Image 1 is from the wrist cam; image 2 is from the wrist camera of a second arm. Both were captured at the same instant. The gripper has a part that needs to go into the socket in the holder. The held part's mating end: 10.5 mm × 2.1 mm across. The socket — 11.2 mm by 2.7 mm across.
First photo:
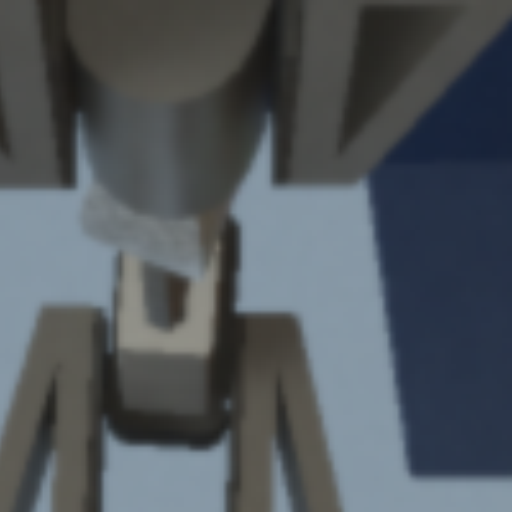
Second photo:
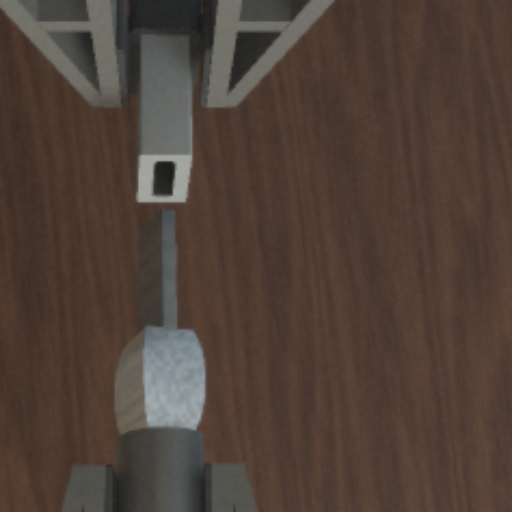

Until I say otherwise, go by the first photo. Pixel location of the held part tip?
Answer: x=184, y=264
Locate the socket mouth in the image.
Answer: x=171, y=250
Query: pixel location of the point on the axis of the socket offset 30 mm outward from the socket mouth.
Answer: x=167, y=108
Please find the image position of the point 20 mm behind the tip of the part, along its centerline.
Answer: x=179, y=175
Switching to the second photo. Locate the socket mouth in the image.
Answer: x=163, y=179
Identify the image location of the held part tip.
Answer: x=155, y=223
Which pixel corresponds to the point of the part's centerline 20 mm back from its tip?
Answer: x=157, y=358
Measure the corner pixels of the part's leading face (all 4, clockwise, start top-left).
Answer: x=160, y=208, x=174, y=210, x=150, y=238, x=138, y=236
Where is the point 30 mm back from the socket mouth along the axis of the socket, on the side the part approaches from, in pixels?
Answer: x=165, y=377
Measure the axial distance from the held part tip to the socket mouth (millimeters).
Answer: 8.4
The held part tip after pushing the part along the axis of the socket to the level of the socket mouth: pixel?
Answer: x=155, y=168
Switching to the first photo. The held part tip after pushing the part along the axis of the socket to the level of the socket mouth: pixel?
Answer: x=184, y=298
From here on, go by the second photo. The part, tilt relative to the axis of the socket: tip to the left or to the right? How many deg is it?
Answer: 1° left
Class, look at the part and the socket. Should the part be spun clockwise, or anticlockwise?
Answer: anticlockwise
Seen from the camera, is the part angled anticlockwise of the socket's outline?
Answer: No
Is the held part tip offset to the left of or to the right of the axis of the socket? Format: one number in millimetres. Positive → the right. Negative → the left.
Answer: -1.2
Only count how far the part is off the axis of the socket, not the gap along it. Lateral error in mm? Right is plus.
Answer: -1.2 mm
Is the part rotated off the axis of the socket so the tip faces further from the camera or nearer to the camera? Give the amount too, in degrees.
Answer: 1° further
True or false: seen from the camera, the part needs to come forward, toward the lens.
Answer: False
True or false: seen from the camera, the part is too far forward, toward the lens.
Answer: True
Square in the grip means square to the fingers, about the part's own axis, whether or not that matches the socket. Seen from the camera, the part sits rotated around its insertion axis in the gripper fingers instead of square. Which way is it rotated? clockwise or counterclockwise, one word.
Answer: clockwise
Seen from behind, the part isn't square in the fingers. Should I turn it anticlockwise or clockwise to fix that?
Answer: anticlockwise
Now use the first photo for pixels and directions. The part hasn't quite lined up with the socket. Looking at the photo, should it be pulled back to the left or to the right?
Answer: It should be pulled back to the left.
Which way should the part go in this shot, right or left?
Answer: It should go left.
